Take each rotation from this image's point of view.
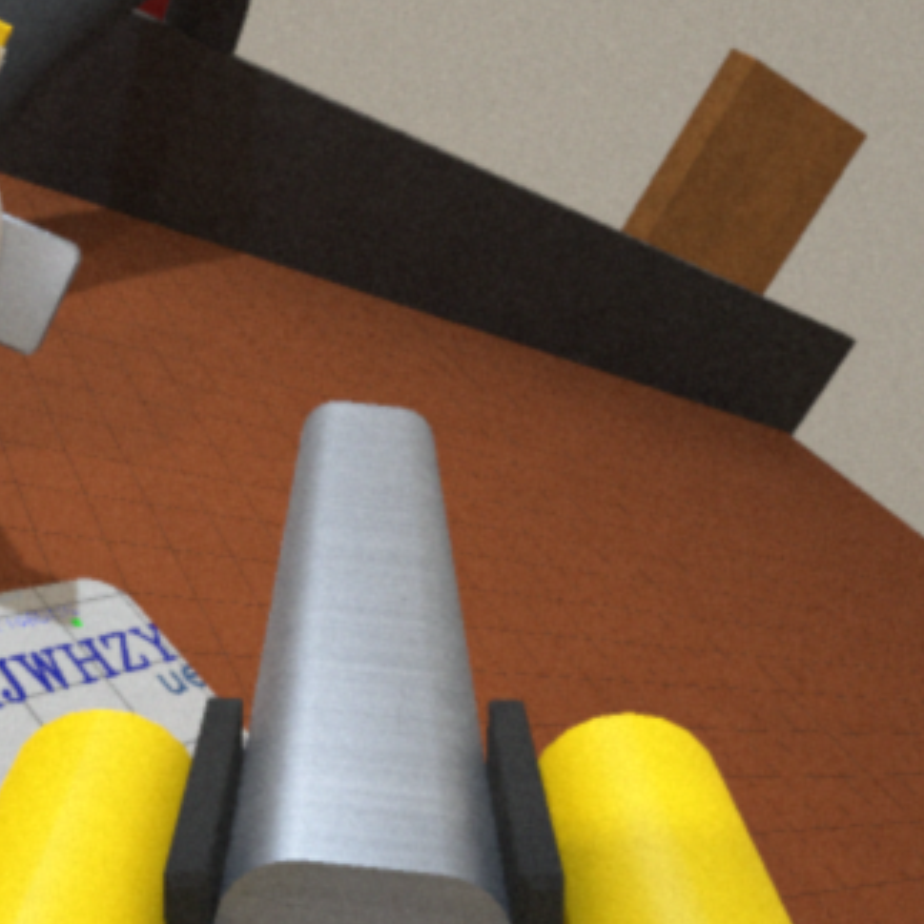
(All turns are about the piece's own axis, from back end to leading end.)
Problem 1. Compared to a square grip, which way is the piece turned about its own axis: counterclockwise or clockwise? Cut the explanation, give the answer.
Clockwise

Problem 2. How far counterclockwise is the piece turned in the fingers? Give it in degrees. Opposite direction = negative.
-6
